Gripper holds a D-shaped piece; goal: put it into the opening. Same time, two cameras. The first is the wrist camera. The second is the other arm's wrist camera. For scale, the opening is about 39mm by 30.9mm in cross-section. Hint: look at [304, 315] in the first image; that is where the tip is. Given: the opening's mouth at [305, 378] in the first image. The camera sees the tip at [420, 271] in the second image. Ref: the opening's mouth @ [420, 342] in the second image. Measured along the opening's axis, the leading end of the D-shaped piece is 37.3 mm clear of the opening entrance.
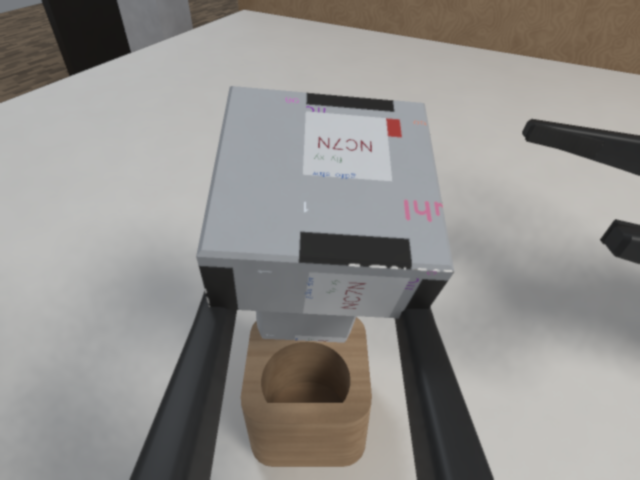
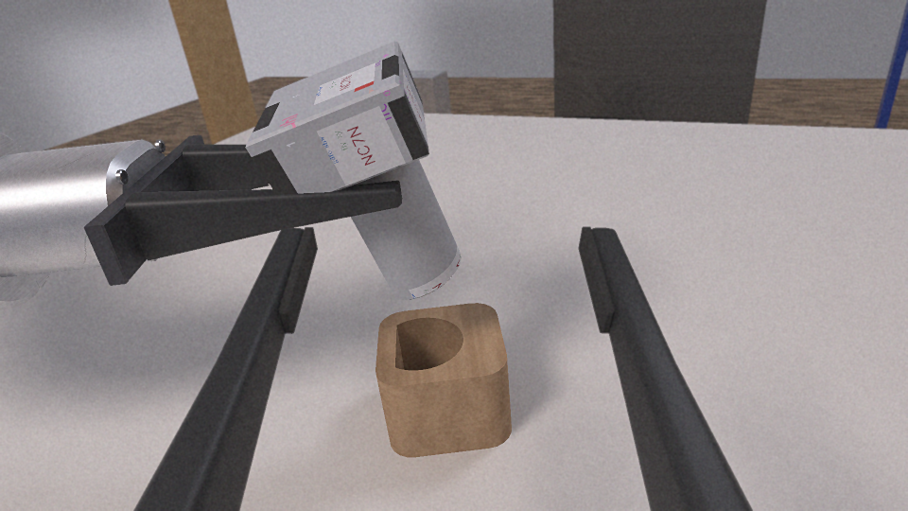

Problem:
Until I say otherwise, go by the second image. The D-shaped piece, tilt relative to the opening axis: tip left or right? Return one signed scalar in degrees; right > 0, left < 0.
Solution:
16
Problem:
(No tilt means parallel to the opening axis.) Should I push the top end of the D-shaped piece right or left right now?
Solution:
Right
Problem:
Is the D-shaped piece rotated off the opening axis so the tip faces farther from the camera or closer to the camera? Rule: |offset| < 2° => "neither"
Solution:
farther
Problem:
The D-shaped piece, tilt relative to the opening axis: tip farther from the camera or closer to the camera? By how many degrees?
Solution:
5° farther
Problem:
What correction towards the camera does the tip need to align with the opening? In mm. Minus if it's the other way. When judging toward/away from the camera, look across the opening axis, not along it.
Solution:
-1
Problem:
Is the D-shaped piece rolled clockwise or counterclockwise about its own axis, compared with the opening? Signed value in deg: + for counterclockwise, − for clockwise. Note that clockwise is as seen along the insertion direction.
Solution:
0
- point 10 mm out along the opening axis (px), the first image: [305, 365]
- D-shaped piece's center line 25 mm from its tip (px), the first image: [309, 285]
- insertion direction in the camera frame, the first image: [0.00, 0.76, 0.65]
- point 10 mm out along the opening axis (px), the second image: [418, 324]
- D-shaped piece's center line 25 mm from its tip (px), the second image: [397, 224]
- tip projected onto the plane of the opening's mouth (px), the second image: [430, 341]
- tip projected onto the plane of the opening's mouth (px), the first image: [306, 369]
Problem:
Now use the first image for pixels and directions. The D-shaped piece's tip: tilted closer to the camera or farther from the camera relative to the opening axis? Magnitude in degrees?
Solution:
16° farther
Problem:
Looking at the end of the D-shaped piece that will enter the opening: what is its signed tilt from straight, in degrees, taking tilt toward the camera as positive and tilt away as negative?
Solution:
-16°
